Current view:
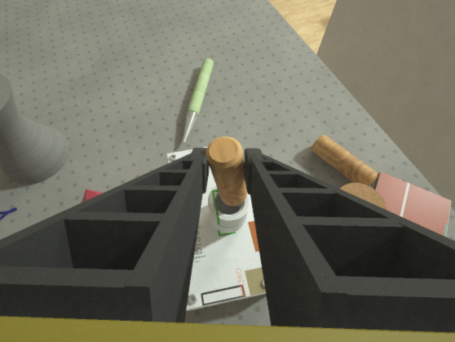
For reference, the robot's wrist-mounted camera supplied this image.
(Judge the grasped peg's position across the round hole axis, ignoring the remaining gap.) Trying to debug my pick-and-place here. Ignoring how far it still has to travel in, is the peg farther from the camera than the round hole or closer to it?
Farther

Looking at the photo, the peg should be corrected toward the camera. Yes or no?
Yes

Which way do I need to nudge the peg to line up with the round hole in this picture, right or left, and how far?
Left, 2.8 mm

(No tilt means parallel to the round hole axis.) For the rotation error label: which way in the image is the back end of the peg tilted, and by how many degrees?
Left, 7°

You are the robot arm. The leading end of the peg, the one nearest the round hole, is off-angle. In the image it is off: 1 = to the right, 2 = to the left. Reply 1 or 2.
1

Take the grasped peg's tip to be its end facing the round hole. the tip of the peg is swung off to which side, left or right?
right
